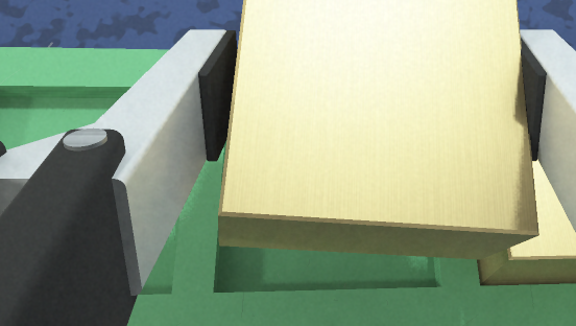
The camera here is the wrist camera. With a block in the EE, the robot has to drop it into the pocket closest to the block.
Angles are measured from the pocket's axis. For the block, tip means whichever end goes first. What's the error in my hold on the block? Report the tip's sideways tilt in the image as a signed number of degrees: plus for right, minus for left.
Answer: -6°
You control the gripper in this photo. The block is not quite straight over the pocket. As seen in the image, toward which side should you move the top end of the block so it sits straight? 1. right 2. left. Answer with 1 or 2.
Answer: 2
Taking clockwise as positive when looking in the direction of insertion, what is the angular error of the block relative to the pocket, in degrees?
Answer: 3°
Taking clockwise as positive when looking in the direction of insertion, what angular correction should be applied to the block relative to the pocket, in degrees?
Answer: -3°
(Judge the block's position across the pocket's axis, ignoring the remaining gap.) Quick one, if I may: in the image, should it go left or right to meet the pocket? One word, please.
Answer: left
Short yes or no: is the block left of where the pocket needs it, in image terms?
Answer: No
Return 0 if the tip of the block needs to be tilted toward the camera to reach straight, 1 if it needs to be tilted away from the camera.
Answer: 0
